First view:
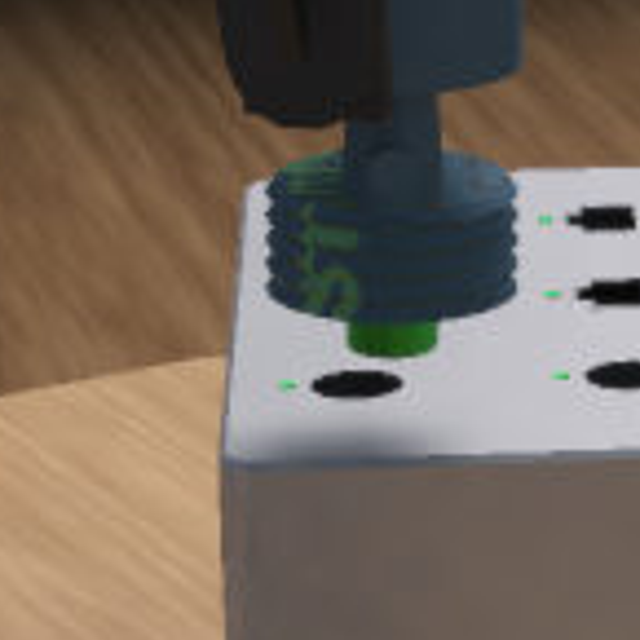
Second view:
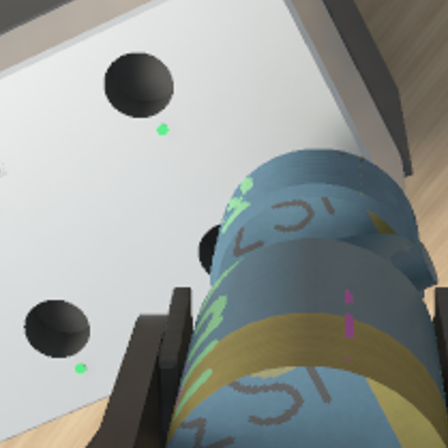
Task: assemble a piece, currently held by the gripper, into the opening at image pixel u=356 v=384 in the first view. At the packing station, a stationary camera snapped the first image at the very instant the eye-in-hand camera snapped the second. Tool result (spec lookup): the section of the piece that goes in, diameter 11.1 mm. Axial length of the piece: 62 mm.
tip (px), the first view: [392, 345]
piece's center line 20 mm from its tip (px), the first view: [392, 186]
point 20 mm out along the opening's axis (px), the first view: [351, 231]
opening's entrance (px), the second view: [231, 252]
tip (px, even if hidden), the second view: [320, 218]
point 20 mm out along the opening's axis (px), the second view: [220, 321]
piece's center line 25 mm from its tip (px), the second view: [316, 304]
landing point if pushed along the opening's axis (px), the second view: [320, 185]
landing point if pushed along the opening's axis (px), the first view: [395, 433]
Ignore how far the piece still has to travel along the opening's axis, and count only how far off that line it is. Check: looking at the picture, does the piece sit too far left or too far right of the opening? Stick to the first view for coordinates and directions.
Too far right
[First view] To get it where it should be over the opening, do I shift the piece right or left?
left
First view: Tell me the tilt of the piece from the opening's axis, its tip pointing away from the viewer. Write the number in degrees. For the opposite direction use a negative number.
0
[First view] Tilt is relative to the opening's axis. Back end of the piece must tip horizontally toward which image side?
Left
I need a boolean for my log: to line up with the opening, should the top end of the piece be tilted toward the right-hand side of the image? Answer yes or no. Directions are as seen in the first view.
no
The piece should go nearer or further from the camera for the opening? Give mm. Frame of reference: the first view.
Further, 19 mm.
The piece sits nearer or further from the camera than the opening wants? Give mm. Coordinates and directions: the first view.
Nearer, 19 mm.
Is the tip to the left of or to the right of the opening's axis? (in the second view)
right
